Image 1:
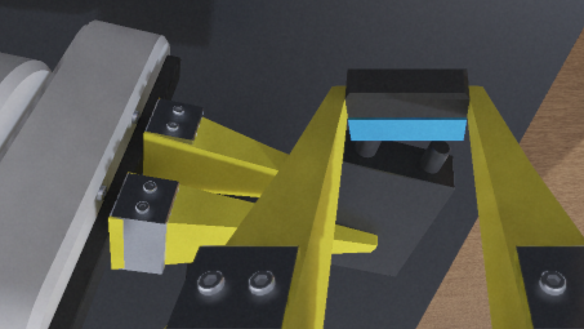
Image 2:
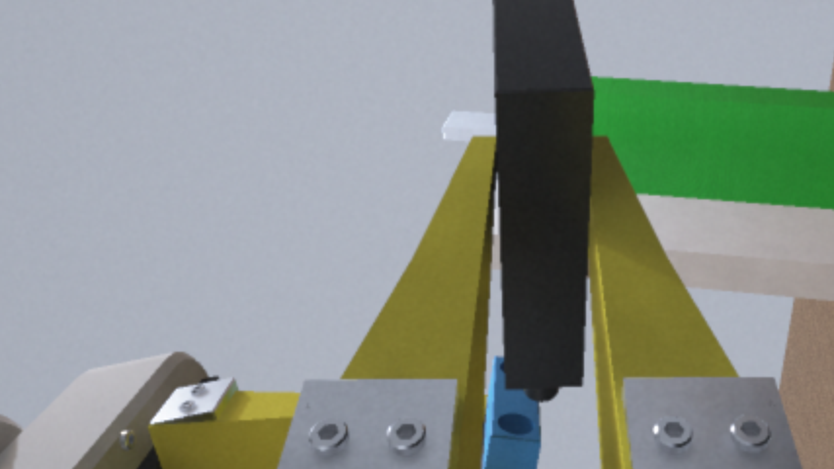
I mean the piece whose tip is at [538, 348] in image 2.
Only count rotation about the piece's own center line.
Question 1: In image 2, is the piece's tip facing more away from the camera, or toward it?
away

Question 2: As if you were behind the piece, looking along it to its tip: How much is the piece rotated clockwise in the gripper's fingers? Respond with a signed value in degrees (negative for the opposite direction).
-3.2

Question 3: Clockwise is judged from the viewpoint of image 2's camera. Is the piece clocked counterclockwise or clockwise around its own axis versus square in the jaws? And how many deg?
3.2° counterclockwise

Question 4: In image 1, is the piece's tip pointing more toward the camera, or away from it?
toward

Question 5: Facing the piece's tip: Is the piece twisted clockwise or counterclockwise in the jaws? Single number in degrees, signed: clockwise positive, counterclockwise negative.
3.2
